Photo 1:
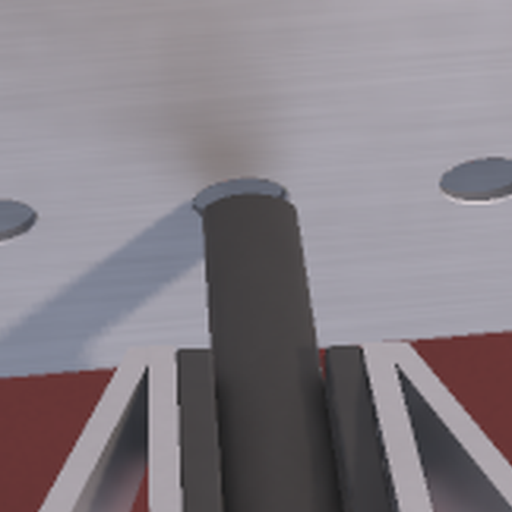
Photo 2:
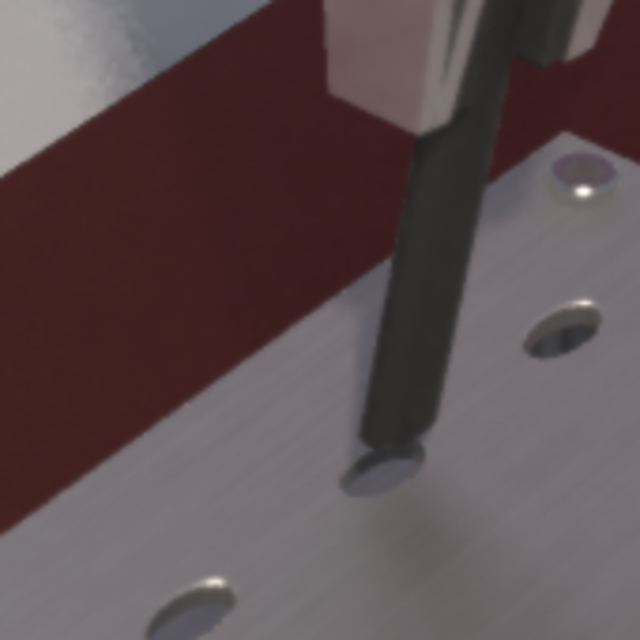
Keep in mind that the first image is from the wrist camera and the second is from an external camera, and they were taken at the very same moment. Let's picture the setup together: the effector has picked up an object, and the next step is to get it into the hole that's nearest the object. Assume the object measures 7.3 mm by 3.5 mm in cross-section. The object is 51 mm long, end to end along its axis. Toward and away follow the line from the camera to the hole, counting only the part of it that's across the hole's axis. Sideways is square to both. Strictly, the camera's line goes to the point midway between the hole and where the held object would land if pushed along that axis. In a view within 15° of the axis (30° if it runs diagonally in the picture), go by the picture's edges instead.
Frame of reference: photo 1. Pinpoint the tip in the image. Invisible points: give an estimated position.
(249, 212)

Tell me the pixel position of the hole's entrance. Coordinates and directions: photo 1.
(240, 201)

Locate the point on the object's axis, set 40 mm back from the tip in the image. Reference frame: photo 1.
(281, 501)

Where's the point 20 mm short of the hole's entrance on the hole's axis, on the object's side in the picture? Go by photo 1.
(294, 325)

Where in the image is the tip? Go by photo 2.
(397, 427)

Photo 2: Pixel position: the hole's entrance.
(383, 465)

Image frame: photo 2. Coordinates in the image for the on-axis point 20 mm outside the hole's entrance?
(406, 215)

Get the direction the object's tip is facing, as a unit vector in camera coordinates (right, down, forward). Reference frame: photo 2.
[-0.08, 0.80, 0.60]

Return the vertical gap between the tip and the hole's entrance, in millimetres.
3.6 mm

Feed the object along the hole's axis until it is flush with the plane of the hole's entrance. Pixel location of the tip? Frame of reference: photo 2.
(393, 471)

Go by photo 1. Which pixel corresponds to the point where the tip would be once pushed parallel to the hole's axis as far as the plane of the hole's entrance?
(240, 192)

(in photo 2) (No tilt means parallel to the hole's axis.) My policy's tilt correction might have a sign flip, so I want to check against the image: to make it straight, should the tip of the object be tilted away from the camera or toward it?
The tip should be tilted away from the camera.

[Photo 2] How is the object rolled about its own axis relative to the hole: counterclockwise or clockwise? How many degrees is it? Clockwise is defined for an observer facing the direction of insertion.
0 deg

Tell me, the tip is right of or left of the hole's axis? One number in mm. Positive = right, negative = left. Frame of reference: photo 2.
0.7

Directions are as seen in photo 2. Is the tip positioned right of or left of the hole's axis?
Right

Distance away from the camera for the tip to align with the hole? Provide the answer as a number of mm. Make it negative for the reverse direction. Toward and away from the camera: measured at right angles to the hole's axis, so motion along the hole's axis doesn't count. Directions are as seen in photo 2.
0.5

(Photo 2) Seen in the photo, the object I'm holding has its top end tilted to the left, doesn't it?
No

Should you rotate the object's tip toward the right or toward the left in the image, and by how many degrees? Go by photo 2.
Toward the right, 5°
